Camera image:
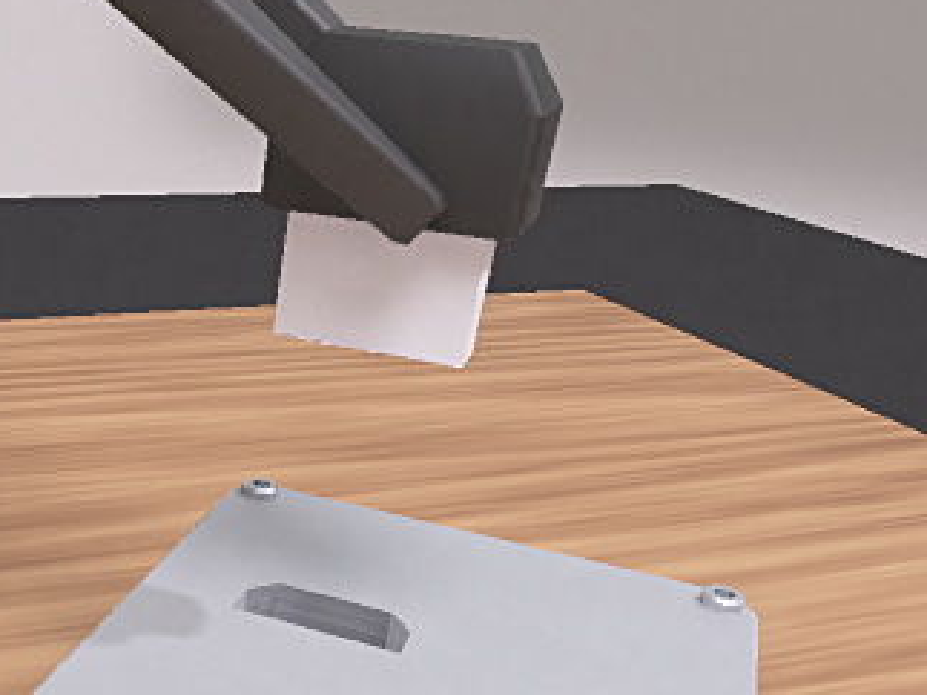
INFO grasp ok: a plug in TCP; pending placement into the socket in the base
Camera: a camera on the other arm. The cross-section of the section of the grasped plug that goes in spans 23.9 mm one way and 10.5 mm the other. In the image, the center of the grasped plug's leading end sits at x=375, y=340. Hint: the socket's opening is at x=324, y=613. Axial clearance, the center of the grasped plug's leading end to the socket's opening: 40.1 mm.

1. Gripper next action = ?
It's lined up and straight, so slide it straight in.
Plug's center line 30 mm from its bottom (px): x=419, y=86
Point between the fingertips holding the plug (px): x=443, y=211
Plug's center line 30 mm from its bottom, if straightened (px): x=421, y=86
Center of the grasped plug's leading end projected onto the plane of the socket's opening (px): x=325, y=613
